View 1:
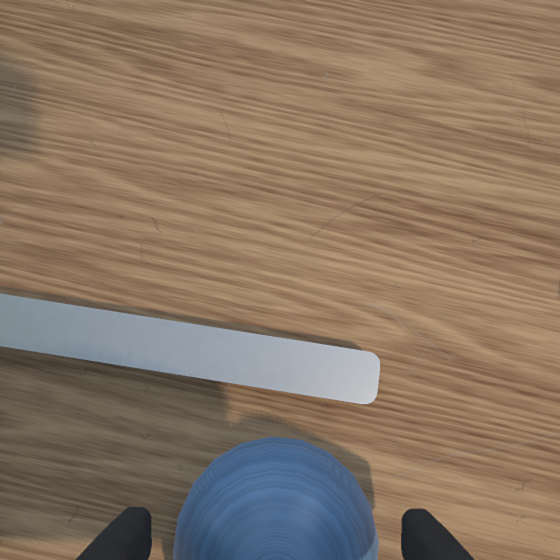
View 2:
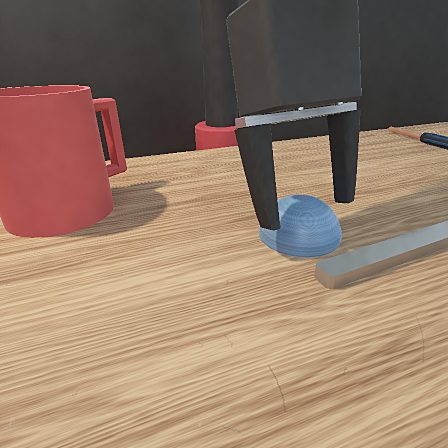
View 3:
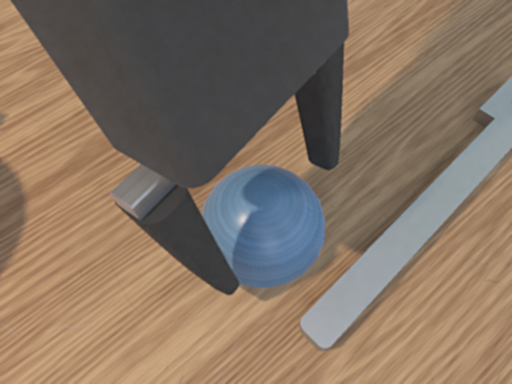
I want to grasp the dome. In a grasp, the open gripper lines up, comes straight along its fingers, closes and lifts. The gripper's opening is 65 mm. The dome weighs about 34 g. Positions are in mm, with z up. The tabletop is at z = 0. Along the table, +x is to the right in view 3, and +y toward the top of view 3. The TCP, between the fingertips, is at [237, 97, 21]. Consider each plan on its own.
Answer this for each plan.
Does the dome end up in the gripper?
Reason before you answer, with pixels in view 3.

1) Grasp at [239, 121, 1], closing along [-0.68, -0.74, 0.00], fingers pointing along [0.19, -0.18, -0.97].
Open fingertips: [233, 234] and [318, 151]
Their height above the table: 1 mm
Way in: a finger hits the dome at [226, 209].
Answer: No

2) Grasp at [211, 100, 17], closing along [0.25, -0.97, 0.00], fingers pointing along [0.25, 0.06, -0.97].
Open fingertips: [204, 157] and [234, 284]
Their height above the table: 17 mm
Way in: clear.
The fingers overlap it by 8 mm from their tips.
They meet a corner or a slope.
That's too steep for friction to hold.
Answer: No
